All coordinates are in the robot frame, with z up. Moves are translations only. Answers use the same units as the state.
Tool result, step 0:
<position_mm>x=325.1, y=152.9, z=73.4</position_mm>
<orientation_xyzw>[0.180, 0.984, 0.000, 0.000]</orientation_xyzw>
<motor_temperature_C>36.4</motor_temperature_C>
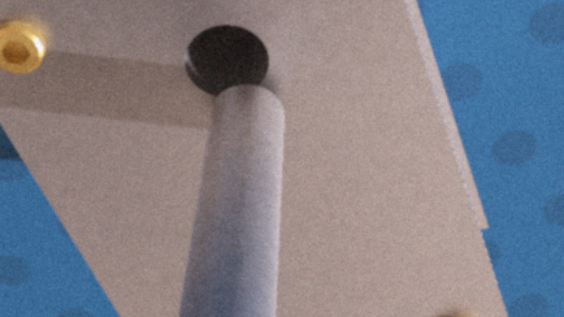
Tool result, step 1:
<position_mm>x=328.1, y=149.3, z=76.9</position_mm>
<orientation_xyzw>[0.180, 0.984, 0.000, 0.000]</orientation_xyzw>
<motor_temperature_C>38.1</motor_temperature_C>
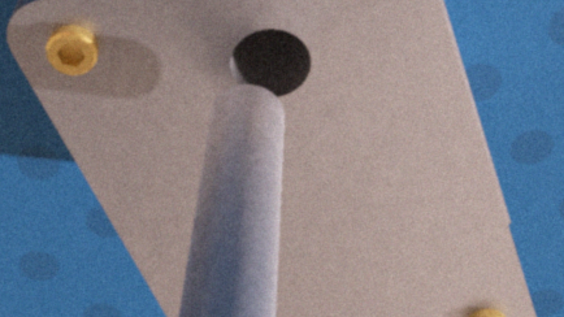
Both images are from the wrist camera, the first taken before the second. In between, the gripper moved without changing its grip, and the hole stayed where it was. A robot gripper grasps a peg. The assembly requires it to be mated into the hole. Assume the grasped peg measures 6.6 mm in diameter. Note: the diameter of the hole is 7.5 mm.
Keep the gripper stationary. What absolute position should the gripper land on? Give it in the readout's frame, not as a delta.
x=328.1, y=149.3, z=76.9
